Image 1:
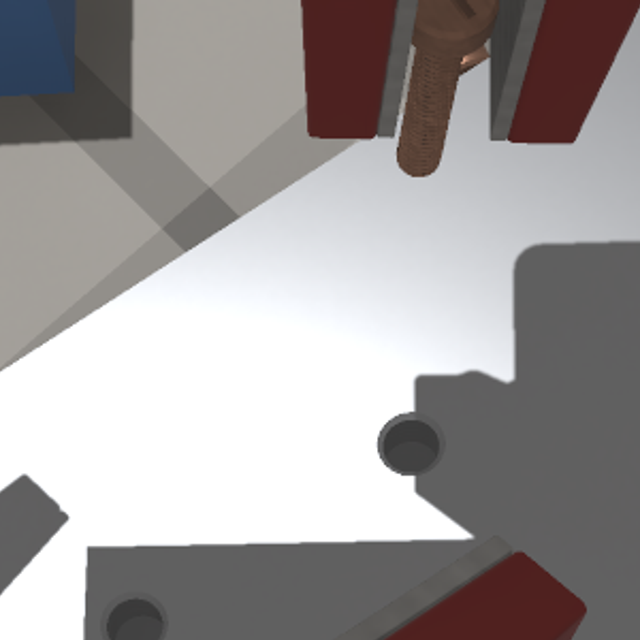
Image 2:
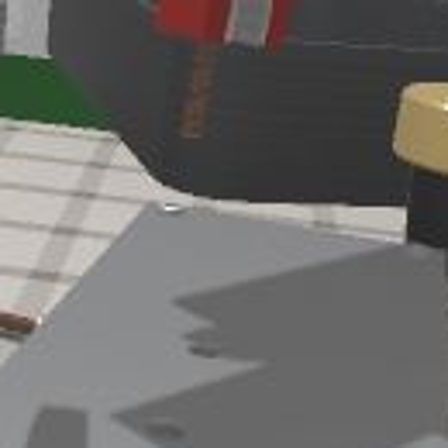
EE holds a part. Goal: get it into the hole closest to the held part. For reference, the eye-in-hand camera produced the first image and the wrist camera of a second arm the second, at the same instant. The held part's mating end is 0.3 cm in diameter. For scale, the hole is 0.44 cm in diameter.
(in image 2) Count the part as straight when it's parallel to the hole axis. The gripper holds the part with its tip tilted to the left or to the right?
The tip is tilted to the left.
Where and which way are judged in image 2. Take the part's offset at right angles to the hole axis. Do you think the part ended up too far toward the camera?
No
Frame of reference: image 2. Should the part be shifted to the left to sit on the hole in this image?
No
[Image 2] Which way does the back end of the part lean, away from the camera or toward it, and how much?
Away from the camera, 4 degrees.
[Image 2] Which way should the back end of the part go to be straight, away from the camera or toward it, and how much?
Toward the camera, 4 degrees.
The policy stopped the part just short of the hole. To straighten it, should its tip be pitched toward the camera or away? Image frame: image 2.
Its tip should be pitched away from the camera.
